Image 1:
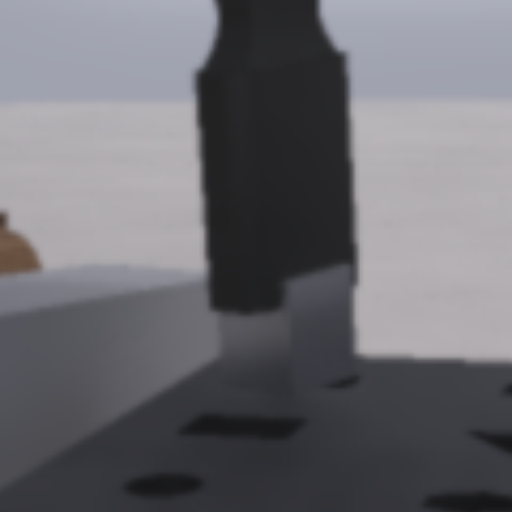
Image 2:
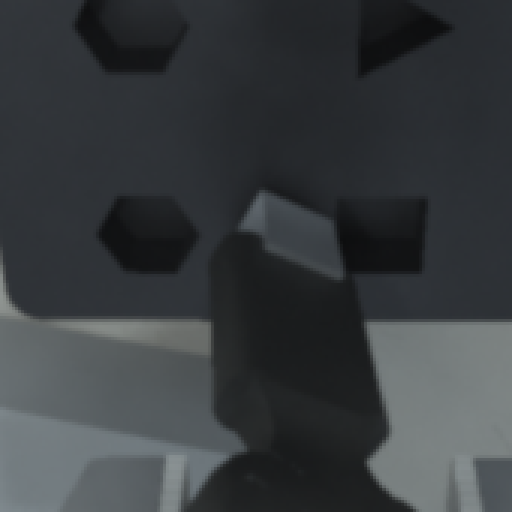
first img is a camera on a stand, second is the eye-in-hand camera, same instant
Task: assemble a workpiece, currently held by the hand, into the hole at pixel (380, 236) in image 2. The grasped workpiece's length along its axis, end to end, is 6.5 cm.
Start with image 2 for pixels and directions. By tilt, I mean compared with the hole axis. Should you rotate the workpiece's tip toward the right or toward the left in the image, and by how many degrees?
Toward the right, 5°

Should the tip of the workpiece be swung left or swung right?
It should be swung right.

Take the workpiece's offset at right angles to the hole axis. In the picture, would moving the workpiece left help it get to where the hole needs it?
No

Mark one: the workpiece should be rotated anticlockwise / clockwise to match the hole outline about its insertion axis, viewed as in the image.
anticlockwise

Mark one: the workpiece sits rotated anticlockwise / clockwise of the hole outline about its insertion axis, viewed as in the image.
clockwise

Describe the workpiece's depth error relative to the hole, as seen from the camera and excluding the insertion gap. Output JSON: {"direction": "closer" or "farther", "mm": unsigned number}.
{"direction": "closer", "mm": 2.8}

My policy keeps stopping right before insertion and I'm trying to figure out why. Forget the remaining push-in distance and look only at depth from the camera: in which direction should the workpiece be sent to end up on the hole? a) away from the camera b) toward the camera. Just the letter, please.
a

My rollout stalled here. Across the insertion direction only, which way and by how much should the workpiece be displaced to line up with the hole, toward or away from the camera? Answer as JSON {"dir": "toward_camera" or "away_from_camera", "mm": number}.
{"dir": "away_from_camera", "mm": 2.8}

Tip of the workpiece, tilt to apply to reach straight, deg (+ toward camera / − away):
-3°

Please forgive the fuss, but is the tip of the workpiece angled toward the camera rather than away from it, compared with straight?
Yes

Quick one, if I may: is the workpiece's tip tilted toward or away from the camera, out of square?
Toward
